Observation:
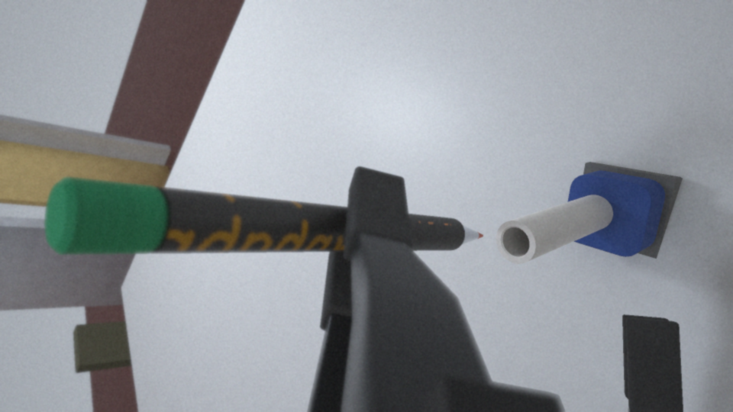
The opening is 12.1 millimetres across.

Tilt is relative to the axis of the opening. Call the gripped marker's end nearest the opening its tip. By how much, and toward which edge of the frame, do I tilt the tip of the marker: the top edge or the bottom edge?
8° toward the top edge
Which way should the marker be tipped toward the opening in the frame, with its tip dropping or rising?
rising
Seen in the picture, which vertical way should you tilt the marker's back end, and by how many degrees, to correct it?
Down, 8°
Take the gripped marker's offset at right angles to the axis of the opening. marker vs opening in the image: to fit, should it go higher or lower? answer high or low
low
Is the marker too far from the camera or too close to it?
Too far from the camera, by 6.0 mm.
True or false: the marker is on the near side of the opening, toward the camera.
False
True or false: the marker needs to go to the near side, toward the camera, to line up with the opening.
True
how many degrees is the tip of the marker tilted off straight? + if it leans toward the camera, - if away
-15°
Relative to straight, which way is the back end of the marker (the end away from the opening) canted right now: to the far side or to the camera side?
Camera side
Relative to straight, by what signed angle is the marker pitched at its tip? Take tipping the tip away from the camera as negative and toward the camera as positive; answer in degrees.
-15°
